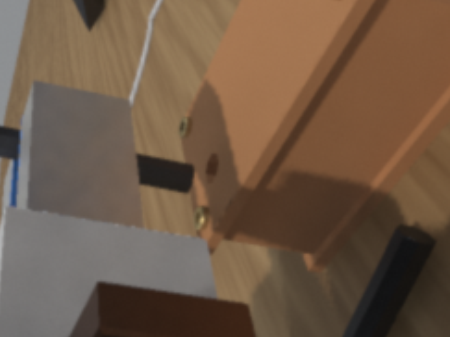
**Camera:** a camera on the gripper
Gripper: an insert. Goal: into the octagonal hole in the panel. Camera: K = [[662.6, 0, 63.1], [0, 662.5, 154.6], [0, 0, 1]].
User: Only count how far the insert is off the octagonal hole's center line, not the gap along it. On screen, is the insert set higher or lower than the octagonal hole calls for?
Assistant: lower

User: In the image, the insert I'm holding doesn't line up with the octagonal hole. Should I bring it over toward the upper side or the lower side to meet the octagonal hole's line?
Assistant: upper

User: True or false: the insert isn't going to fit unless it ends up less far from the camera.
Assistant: False

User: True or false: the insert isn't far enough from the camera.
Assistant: True

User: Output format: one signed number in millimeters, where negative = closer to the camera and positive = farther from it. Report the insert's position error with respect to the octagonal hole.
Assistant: -3
